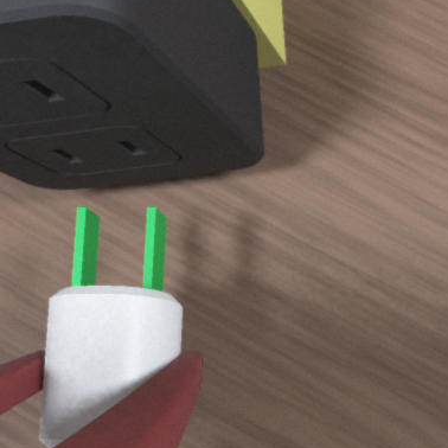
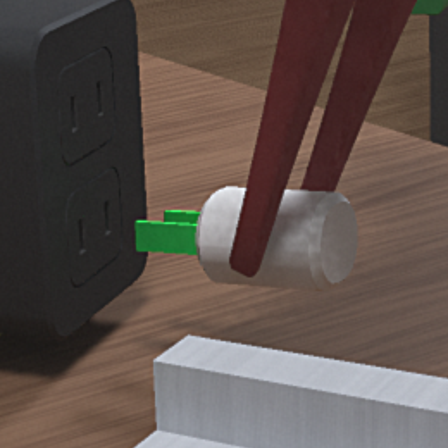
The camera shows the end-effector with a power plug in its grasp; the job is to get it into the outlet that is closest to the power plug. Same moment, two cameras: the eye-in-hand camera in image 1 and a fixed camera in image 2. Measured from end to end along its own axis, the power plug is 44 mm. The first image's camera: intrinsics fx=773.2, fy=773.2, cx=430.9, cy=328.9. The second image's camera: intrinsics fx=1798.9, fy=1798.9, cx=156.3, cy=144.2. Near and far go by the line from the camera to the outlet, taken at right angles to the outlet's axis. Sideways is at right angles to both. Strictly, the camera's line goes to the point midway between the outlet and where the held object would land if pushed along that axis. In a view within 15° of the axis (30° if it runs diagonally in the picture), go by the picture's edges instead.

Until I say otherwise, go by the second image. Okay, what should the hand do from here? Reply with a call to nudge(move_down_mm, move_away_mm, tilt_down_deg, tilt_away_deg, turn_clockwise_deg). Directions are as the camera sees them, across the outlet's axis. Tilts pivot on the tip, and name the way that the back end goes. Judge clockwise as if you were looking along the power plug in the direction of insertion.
nudge(0.3, -4.1, 1, 6, -7)
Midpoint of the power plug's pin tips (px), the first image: (123, 210)
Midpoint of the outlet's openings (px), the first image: (97, 152)
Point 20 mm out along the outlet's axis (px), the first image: (102, 257)
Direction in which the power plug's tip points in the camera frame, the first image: [0.00, -0.99, 0.15]
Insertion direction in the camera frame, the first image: [-0.09, -0.99, 0.10]
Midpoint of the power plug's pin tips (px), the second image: (150, 230)
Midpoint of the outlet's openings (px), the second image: (95, 226)
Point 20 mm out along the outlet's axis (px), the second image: (180, 234)
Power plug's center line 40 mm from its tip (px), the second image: (321, 240)
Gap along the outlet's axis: 1.13 cm
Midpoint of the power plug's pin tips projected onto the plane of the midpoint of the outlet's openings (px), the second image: (103, 225)
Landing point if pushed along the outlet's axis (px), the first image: (120, 151)
